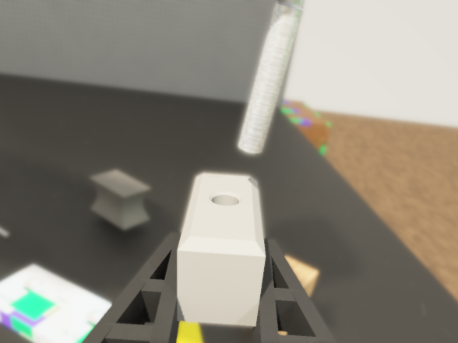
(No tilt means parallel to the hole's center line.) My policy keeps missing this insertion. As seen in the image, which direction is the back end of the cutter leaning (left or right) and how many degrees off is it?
Right, 10 degrees
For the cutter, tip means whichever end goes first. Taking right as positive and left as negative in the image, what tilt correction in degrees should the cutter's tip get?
10°
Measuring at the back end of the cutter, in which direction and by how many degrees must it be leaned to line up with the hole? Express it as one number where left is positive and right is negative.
+10°
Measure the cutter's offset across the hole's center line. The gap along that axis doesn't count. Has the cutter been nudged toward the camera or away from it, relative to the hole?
Away from it
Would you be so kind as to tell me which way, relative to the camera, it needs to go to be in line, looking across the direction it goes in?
Toward the camera
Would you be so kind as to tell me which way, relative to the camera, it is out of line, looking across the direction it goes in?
Away from the camera
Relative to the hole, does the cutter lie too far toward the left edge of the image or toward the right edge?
It lies too far toward the right edge.
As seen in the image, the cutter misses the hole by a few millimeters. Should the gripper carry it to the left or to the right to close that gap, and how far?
To the left, 3.7 mm
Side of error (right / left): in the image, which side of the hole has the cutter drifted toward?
Right
